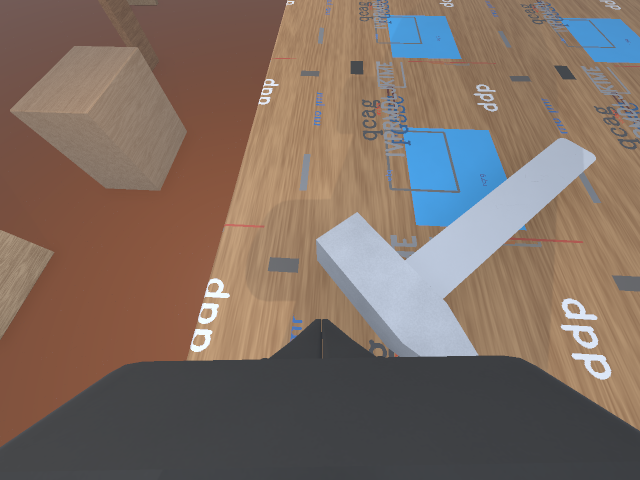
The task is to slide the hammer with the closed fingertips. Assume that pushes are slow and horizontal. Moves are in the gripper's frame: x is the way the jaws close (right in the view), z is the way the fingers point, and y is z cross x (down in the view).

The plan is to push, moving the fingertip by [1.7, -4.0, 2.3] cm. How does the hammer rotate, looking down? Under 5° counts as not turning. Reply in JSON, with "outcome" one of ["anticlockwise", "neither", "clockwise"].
{"outcome": "clockwise"}
